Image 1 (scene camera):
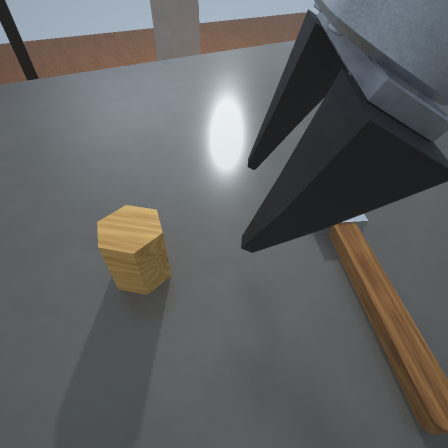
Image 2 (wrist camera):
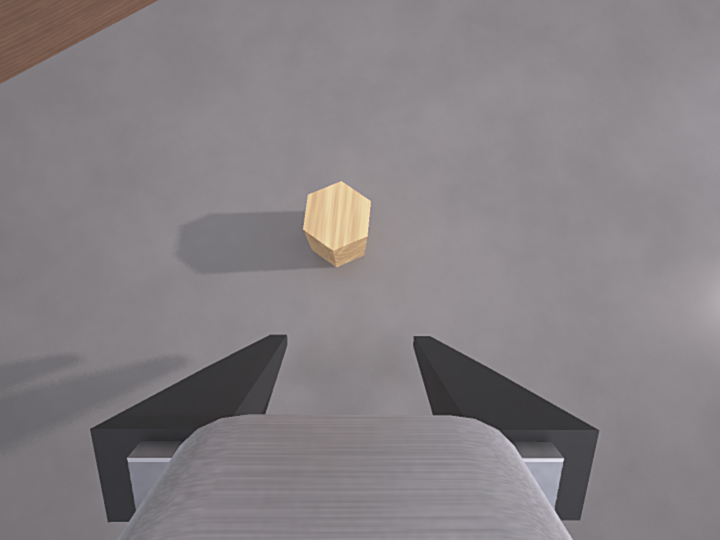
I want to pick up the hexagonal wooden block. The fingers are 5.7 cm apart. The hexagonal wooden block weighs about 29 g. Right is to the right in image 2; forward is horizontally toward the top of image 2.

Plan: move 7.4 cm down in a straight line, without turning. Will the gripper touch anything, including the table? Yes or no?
Yes
